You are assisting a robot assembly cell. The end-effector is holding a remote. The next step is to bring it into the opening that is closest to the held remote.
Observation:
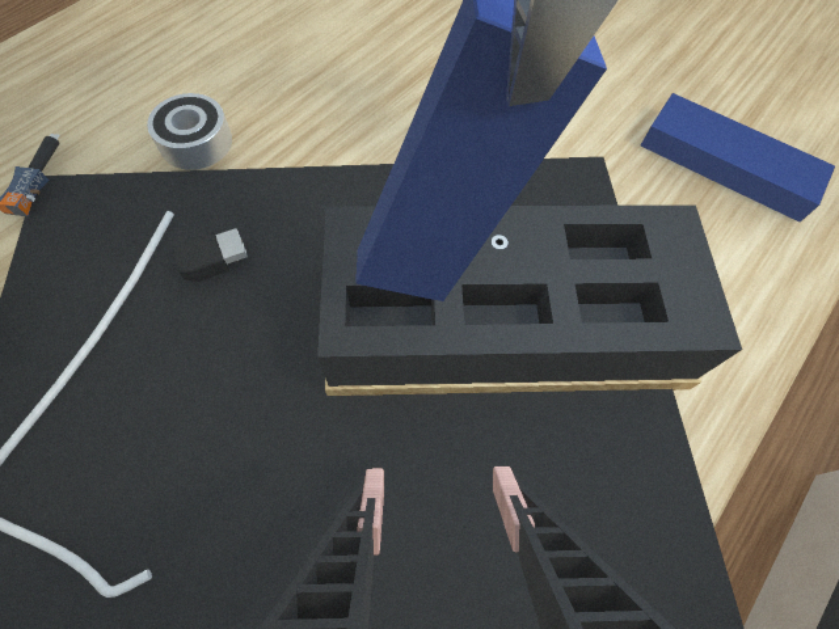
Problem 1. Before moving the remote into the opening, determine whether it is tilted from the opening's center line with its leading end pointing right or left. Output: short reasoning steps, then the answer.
Leading end at [400, 276]
50 mm back along its center line: [449, 188]
If it were straight, that would be at [400, 198]
The difference has a component of 49.5 px right
At about 3.05 px/mm, that's 49.5 / 3.05 = 16.2 mm
Its back end leans asin(16.2 / 50) = 19° that way, so its leading end points left
=> left
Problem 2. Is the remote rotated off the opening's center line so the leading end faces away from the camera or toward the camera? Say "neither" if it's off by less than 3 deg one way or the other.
toward
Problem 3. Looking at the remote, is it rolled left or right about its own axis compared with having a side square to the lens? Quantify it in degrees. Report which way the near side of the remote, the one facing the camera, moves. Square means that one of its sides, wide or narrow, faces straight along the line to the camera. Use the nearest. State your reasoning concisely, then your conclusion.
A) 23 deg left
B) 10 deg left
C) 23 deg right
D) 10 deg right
Across its leading end, its midline runs from [357, 267] to [440, 285]
Square to the camera, that would run from [361, 255] to [438, 297]
So it's rolled about 23° right
=> C
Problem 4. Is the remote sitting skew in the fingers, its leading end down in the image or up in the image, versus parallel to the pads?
down
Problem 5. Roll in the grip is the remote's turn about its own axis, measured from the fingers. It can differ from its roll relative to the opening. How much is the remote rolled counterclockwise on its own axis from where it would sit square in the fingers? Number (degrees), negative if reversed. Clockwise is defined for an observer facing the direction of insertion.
-14
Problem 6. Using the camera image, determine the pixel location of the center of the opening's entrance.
[390, 305]
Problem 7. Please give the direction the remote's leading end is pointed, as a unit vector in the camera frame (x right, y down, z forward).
[-0.35, 0.53, 0.77]
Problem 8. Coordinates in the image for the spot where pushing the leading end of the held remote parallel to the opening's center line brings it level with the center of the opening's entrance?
[399, 305]
